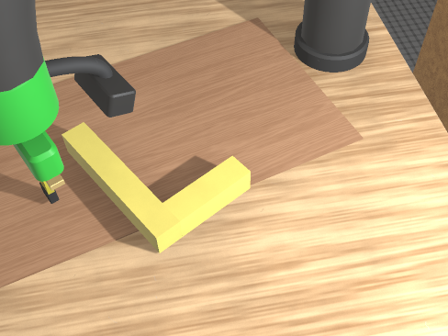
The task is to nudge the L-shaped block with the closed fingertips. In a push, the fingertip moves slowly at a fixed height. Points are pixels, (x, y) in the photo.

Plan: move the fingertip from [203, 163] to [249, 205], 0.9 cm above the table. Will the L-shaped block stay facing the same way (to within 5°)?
No
